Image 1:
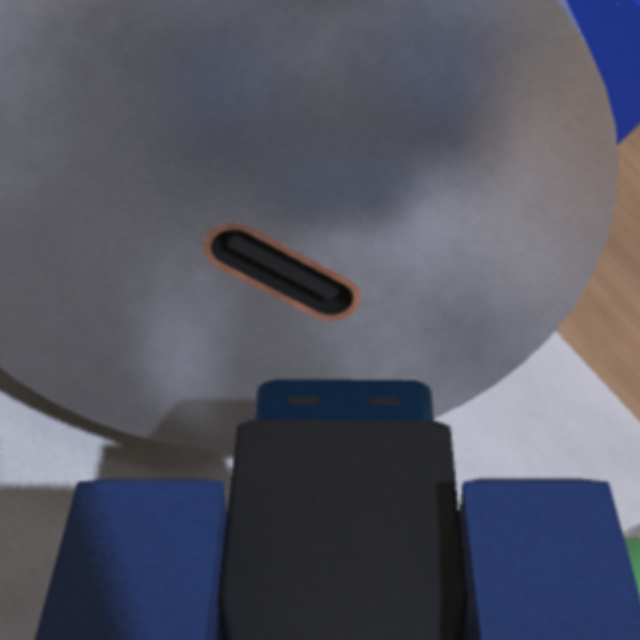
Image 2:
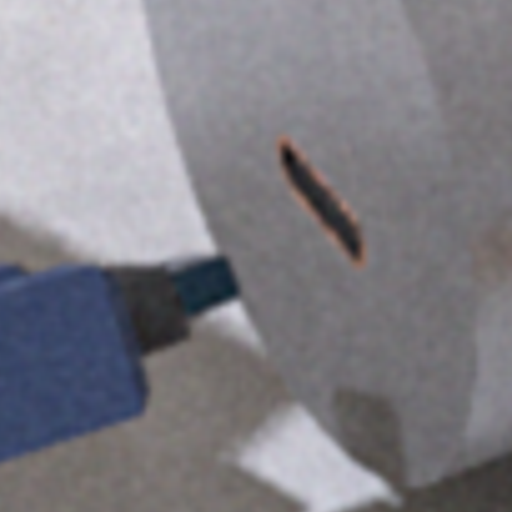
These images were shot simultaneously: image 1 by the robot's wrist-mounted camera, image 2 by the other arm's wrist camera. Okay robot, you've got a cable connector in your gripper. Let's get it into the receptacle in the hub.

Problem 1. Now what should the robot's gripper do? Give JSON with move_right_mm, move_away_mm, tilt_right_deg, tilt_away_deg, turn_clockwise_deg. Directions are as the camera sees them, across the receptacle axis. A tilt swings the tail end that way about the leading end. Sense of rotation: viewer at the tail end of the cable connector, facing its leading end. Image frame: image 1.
{"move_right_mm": -7.2, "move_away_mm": -3.1, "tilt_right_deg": 2, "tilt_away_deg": -2, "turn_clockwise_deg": 36}
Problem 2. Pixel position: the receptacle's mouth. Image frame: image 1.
(283, 273)
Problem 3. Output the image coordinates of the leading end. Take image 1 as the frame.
(344, 393)
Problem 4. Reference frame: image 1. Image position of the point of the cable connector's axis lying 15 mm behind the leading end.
(343, 510)
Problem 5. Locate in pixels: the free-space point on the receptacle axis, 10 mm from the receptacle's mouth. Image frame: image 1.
(281, 330)
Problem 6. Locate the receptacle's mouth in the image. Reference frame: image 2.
(320, 201)
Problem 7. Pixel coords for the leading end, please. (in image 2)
(211, 275)
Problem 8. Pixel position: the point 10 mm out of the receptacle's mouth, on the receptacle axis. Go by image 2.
(240, 228)
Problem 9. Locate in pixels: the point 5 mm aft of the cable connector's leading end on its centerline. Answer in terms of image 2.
(169, 292)
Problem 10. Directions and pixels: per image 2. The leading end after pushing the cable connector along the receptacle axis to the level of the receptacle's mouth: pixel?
(352, 227)
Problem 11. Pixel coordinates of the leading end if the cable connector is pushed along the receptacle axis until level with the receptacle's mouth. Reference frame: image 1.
(340, 292)
